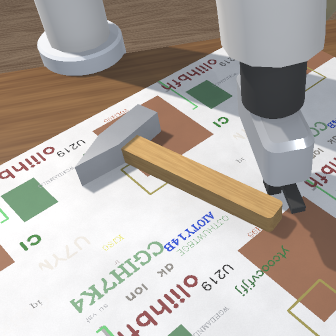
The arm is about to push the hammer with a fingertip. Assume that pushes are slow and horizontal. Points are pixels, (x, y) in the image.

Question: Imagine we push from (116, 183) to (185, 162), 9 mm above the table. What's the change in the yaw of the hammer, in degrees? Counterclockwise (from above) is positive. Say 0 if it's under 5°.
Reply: 27

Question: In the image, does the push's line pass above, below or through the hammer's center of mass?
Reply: Below it

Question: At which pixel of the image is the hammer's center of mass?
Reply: (130, 143)

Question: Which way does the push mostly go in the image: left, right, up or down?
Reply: right
